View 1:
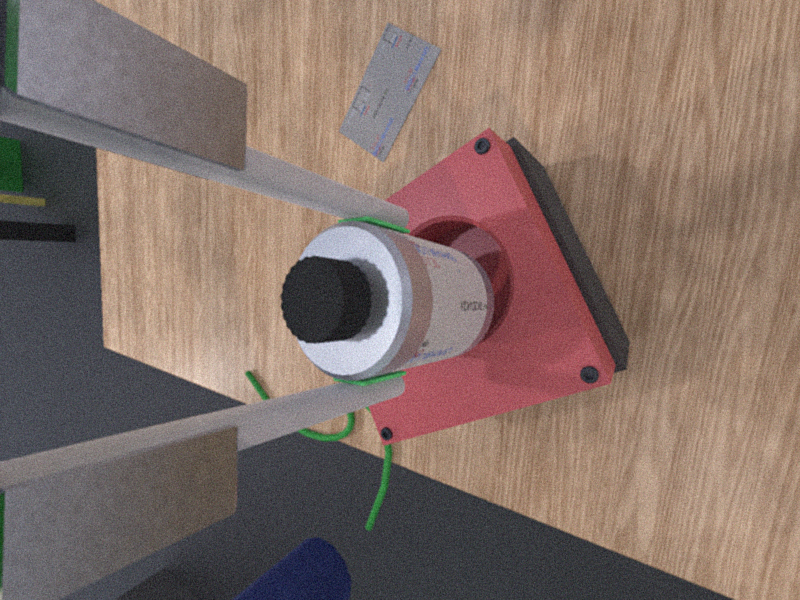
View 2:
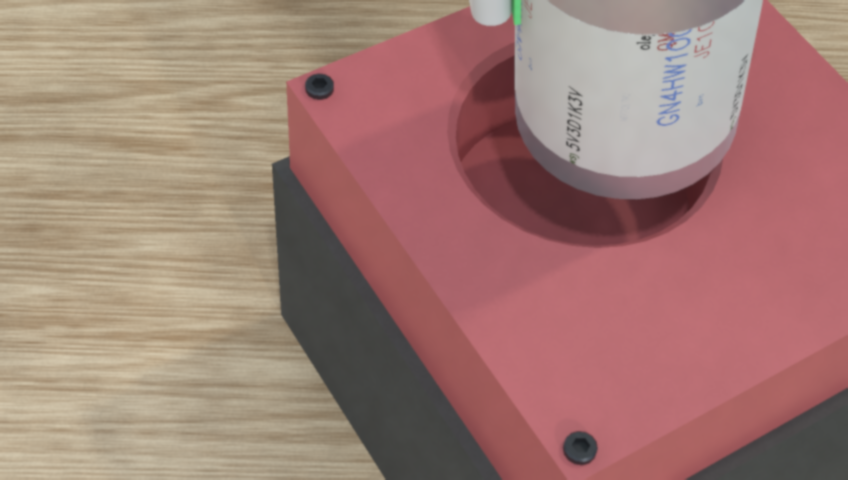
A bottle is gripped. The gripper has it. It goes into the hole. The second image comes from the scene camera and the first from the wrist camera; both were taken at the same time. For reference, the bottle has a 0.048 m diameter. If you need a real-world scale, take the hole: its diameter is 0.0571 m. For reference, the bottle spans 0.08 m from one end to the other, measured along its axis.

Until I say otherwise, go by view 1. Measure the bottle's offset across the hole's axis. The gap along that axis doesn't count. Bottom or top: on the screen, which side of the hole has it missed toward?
bottom

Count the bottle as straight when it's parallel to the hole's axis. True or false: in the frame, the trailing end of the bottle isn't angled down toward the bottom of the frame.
True

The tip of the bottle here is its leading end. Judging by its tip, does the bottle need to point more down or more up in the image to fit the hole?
up
